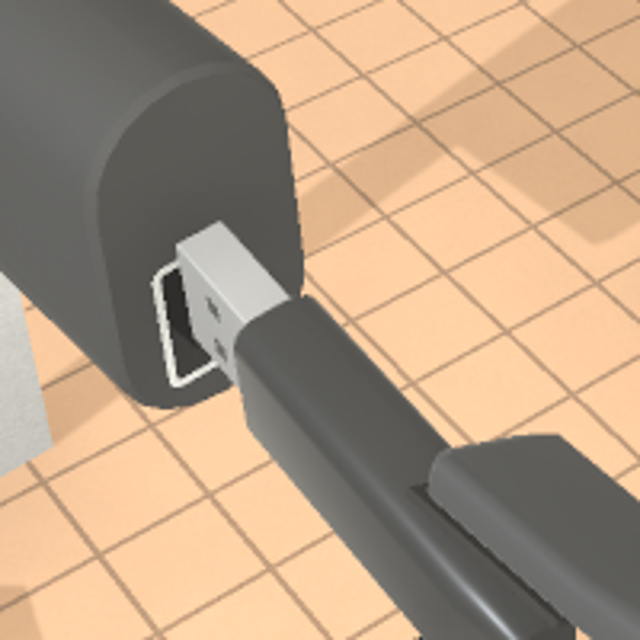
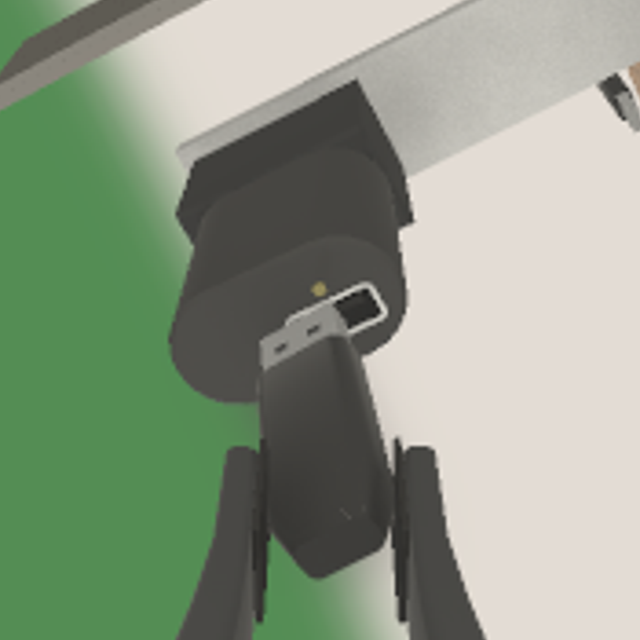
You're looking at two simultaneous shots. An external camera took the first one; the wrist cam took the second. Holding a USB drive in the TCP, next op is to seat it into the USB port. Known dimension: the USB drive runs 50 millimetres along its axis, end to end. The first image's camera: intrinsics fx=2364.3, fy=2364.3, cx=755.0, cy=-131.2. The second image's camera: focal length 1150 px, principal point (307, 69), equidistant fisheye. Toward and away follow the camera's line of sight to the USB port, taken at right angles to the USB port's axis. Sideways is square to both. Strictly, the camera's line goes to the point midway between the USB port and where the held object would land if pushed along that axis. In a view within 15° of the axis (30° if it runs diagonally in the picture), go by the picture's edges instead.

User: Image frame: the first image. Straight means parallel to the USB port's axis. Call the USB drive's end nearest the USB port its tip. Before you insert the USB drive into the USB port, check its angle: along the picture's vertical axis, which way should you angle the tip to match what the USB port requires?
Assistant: Down

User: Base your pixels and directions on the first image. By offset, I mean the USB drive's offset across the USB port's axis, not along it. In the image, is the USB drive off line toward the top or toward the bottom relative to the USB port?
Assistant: Toward the top

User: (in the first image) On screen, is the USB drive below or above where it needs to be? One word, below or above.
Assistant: above

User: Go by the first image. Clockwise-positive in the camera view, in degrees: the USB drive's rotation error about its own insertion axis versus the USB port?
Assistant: -3°

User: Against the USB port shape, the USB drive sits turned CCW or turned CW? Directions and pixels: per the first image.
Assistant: CCW

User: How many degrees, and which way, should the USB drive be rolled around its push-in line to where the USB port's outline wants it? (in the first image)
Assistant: 3° clockwise.

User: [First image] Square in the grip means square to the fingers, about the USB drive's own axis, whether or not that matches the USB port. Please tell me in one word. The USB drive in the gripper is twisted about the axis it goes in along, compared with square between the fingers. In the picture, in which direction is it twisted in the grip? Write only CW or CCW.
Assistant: CCW

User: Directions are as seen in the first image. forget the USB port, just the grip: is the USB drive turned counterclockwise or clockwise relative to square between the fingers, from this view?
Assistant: counterclockwise

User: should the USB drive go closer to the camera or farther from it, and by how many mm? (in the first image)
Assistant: farther from the camera, 4.0 mm

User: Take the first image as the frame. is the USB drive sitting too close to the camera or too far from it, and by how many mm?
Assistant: too close to the camera, 4.0 mm

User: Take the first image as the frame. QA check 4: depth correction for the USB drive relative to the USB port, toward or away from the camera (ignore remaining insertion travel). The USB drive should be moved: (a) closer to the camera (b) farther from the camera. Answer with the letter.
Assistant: b
